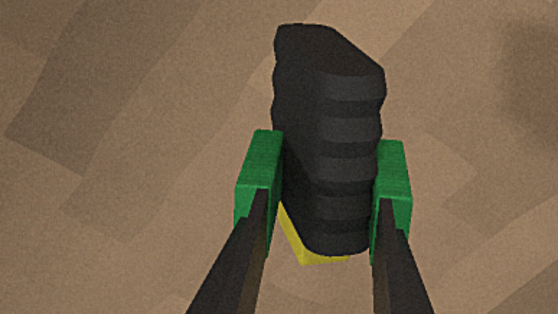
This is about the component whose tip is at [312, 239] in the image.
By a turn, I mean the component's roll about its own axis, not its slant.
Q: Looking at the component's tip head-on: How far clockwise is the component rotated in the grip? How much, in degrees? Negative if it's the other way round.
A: 19

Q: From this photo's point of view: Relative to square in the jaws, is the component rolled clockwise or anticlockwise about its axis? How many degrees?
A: Anticlockwise, 19°

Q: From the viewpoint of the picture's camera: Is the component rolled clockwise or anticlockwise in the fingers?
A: Anticlockwise

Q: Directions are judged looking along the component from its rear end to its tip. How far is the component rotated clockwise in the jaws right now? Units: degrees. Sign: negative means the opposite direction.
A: -19
